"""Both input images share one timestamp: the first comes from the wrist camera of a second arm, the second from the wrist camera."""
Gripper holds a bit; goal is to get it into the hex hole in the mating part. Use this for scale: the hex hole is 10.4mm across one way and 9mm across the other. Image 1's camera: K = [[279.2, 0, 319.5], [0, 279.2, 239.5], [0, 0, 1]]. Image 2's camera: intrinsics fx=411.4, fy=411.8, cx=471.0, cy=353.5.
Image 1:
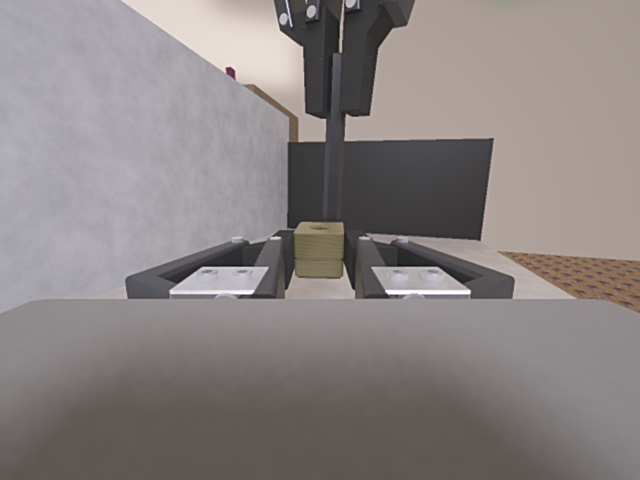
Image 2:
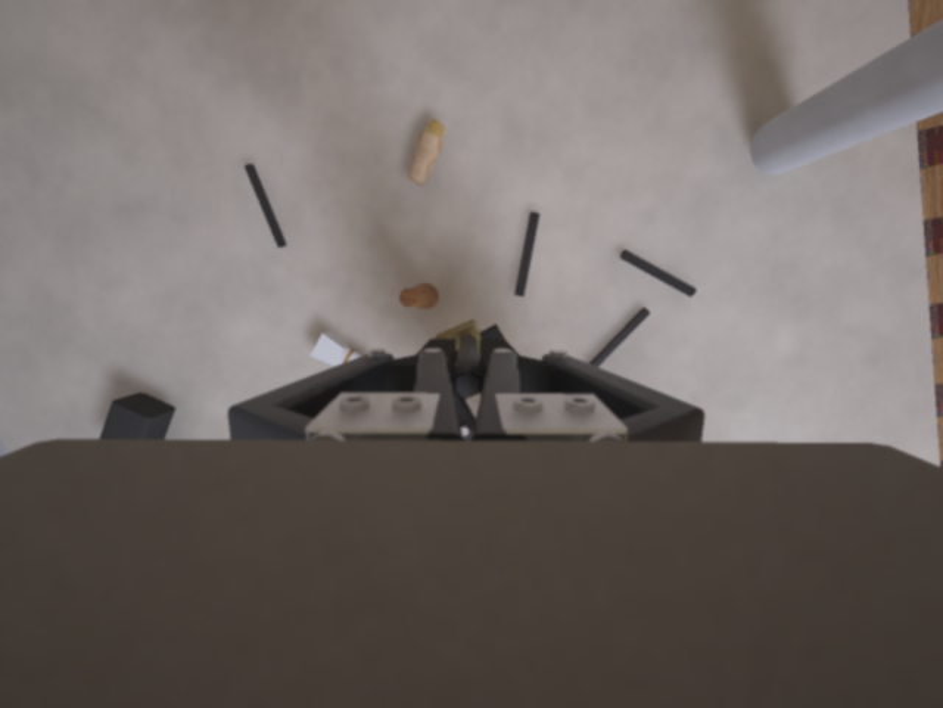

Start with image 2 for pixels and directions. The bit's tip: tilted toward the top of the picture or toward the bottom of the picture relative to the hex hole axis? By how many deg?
Down, 2.2°
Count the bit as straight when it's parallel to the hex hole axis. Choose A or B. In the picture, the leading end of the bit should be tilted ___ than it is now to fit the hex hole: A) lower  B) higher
B
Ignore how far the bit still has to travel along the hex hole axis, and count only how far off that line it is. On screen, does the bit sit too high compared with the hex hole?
Yes
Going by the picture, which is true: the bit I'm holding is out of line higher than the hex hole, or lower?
higher
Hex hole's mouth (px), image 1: [320, 227]
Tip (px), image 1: [331, 218]
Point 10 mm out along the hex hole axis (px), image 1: [320, 208]
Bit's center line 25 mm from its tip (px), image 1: [333, 170]
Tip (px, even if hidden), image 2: [467, 342]
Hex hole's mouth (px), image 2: [463, 357]
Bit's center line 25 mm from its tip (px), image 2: [467, 352]
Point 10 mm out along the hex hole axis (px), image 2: [462, 362]
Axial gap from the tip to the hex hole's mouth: 4 mm
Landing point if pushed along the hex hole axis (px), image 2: [468, 341]
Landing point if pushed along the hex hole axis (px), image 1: [331, 224]
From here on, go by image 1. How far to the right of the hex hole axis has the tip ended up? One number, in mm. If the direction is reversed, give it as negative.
6
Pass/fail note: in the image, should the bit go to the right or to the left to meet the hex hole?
To the left
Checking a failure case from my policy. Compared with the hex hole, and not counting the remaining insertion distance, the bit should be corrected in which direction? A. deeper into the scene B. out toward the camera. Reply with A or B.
B
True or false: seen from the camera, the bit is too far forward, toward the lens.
False
